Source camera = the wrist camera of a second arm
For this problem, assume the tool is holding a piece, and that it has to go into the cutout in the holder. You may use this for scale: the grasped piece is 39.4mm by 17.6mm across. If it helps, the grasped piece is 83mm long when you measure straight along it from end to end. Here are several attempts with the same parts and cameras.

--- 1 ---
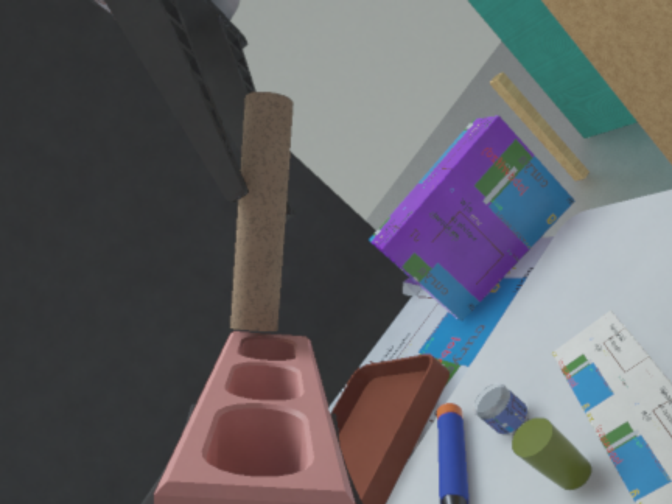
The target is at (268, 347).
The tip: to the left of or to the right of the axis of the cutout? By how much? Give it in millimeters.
left, 5.9 mm
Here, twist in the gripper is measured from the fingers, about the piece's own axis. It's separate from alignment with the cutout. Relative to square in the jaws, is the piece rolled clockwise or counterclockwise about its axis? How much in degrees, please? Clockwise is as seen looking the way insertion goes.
counterclockwise, 26 degrees
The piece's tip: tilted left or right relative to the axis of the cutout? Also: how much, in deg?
0 degrees
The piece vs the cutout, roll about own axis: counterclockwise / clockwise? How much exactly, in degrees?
counterclockwise, 1 degree
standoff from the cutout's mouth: 3.8 mm

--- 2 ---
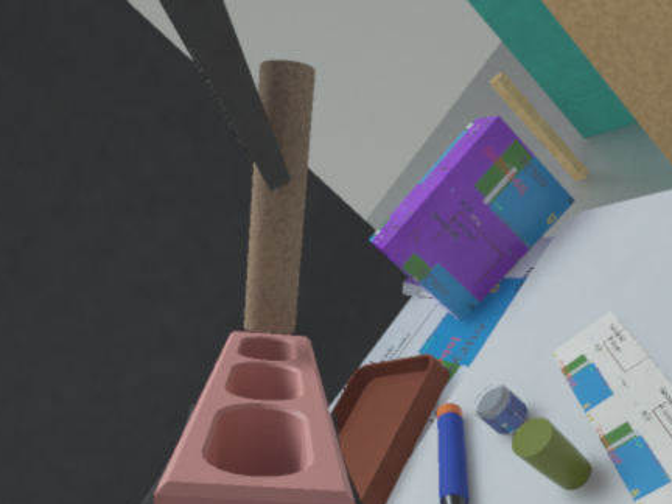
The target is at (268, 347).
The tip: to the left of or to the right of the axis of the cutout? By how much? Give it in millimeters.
0.0 mm
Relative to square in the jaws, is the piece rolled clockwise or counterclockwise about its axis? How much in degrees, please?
0 degrees
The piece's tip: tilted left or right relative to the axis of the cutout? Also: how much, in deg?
0 degrees
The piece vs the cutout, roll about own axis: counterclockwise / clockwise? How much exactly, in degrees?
0 degrees
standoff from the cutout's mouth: 8.7 mm

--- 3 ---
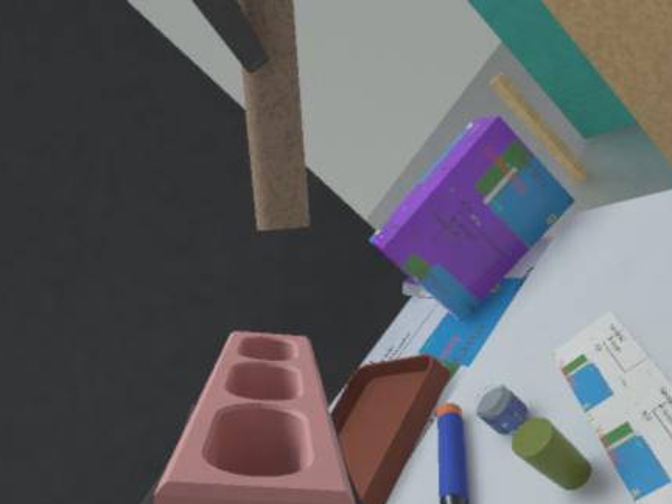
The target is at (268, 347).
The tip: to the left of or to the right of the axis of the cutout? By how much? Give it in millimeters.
right, 2.6 mm
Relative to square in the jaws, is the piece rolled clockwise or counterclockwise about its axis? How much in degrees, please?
counterclockwise, 9 degrees
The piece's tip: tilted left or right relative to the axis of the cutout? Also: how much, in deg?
right, 9 degrees
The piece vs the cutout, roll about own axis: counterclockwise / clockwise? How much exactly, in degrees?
clockwise, 1 degree
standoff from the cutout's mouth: 43.8 mm

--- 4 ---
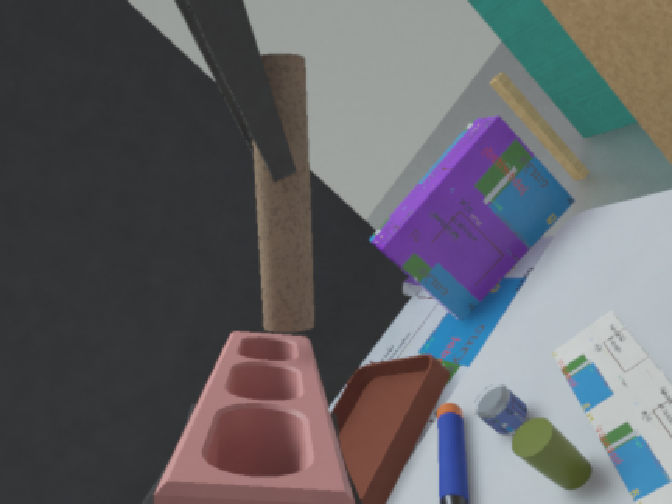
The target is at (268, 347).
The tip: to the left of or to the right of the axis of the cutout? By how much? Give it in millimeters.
right, 6.7 mm
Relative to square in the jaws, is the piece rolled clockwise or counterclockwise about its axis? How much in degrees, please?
0 degrees
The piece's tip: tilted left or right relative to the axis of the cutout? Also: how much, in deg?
right, 7 degrees
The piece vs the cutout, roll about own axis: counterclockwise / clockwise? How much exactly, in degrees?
counterclockwise, 1 degree
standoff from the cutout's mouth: 10.9 mm

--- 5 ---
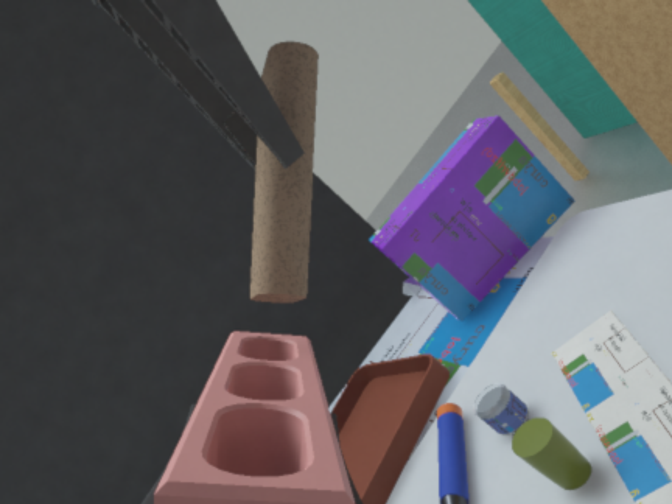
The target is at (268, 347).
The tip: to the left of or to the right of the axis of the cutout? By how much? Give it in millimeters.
right, 1.9 mm
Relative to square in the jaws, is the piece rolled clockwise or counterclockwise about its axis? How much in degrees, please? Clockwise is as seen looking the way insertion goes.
0 degrees
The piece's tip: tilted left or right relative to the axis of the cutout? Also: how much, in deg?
right, 1 degree
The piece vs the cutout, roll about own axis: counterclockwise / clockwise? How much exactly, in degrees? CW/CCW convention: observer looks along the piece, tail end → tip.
counterclockwise, 8 degrees
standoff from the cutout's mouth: 17.9 mm

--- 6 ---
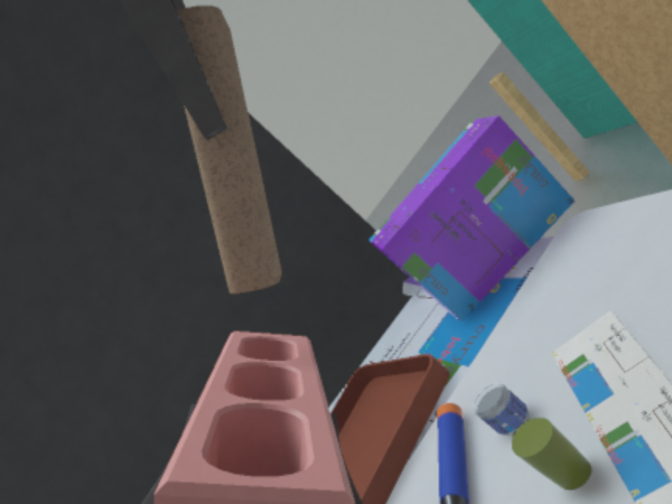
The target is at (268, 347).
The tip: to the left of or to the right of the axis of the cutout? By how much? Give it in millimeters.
left, 5.8 mm
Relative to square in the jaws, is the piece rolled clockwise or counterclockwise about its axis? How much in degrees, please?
clockwise, 1 degree
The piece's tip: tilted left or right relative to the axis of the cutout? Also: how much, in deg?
right, 16 degrees
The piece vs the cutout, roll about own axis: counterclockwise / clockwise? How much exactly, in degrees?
clockwise, 3 degrees
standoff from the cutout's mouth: 23.7 mm
